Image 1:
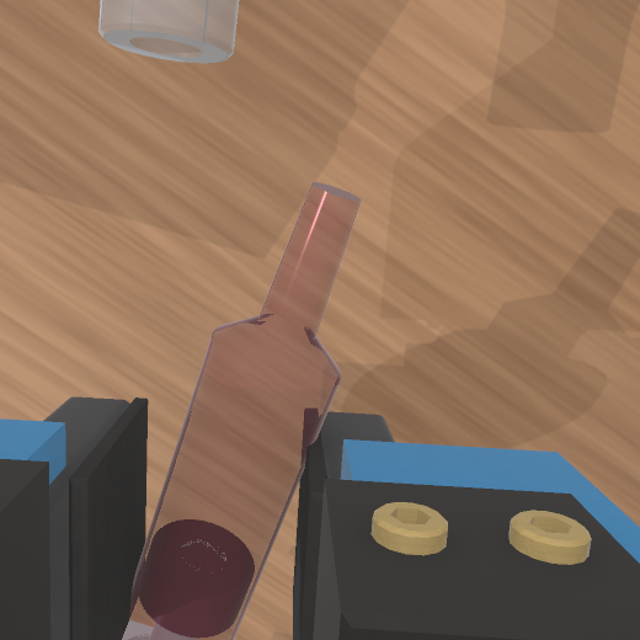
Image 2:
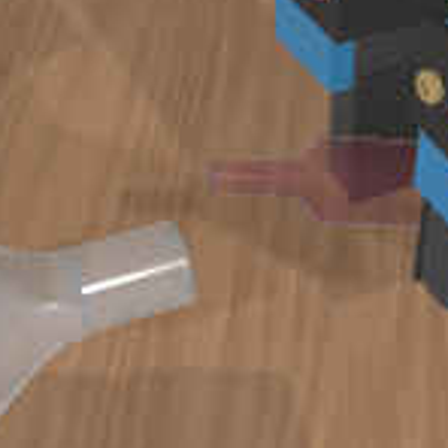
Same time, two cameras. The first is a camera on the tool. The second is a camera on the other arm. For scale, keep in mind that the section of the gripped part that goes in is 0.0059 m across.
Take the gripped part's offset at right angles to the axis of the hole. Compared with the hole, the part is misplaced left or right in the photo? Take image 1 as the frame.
Right
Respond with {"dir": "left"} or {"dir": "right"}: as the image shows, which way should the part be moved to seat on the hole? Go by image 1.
{"dir": "left"}
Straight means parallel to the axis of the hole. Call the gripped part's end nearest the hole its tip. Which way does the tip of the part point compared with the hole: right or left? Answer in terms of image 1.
Right
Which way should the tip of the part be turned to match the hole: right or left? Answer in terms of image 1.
Left
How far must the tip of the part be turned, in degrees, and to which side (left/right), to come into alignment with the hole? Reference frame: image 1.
11 degrees, left
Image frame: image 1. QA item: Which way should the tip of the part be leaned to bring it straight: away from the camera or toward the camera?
The tip should be leaned 12° away from the camera.
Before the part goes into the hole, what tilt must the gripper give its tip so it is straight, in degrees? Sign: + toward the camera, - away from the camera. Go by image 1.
-12°
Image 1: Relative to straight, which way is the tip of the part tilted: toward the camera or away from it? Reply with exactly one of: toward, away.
toward
